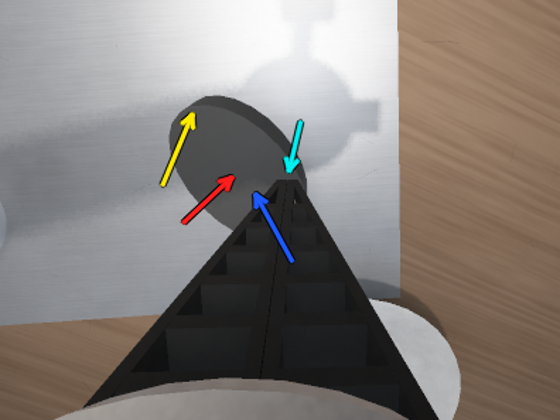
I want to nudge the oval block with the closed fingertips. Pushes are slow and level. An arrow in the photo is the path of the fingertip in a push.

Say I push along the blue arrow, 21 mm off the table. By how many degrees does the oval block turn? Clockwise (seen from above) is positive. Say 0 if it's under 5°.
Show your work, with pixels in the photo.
The push goes from (291, 260) to (255, 194).
In the photo, it goes mostly up.
The center of mass is at (243, 167). Projected to the push's height, it's at (241, 172).
The push's line passes through the center of mass.
Pushing up, through the center of mass, slides it with almost no turn.
Answer: 0
